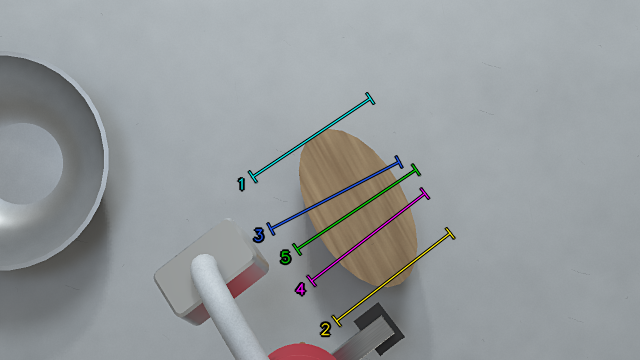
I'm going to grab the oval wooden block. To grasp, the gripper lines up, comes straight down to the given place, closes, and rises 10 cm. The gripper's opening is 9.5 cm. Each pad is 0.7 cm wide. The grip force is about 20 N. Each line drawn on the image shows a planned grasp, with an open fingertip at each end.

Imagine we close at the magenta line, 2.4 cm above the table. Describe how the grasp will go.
It's held firmly, and lifts cleanly.
